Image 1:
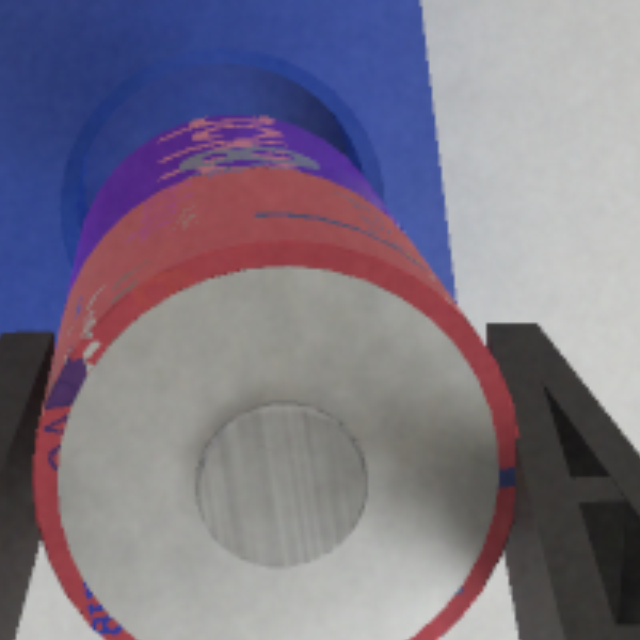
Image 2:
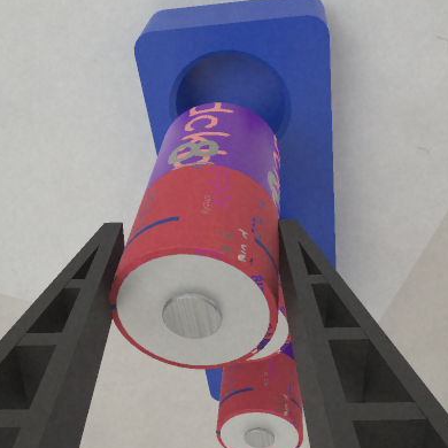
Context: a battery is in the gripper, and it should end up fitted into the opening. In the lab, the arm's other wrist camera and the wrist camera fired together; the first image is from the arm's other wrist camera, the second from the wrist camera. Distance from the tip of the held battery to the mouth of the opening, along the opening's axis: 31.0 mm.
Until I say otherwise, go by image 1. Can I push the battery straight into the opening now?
Yes. It's lined up and straight, so slide it straight in.
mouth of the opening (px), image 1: (224, 211)
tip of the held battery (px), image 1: (236, 272)
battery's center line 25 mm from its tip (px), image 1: (250, 337)
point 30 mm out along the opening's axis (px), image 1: (236, 267)
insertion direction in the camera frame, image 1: [-0.11, -0.24, 0.97]
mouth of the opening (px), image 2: (229, 109)
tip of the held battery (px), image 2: (220, 156)
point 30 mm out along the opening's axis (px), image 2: (221, 155)
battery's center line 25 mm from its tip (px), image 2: (211, 207)
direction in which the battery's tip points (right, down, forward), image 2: [0.09, -0.57, 0.82]
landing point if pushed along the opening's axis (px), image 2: (229, 108)
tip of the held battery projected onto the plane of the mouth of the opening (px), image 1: (224, 214)
